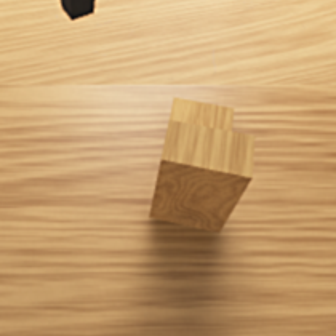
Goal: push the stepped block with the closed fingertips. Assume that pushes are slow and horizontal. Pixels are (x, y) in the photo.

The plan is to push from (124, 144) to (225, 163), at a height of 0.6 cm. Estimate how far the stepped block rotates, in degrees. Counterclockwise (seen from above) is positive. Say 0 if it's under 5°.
-59
